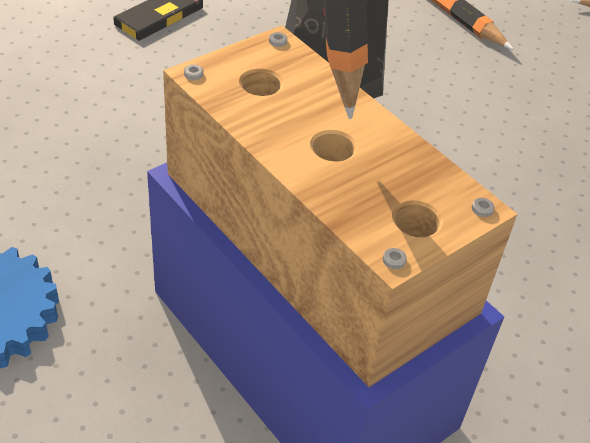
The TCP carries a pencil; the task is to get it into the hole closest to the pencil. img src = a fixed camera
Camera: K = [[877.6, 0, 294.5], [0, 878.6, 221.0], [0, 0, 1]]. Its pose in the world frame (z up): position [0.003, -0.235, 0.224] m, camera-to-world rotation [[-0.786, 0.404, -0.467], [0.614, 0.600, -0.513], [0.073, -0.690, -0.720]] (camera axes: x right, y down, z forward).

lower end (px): [350, 117]
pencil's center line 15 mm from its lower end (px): [347, 65]
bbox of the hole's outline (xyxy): [312, 131, 354, 159]
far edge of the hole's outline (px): [335, 131]
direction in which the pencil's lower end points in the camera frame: [0.08, 0.67, 0.74]
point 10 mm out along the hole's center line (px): [338, 112]
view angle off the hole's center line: 49°
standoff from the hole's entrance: 8 mm
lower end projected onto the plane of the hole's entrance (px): [346, 143]
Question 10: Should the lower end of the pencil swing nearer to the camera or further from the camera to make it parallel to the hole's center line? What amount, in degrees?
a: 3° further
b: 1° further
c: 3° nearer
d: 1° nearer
c
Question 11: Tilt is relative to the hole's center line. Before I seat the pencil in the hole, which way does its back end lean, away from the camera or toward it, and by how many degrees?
Toward the camera, by 3 degrees.
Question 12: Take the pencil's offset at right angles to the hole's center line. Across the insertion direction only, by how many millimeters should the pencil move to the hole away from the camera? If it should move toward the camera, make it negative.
-1 mm
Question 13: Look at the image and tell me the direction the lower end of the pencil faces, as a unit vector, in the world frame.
[-0.14, 0.08, -0.99]
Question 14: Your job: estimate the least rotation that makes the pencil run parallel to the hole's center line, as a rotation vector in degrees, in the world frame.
[-4, -8, 0]
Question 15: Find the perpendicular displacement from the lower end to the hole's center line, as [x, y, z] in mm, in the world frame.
[2.8, -1.2, 0.0]
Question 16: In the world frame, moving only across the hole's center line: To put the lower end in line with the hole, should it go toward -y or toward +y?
-y
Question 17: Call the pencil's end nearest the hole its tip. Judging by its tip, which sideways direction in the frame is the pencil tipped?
Right
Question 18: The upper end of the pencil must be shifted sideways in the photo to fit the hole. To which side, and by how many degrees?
Right, 9°
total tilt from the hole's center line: 9°
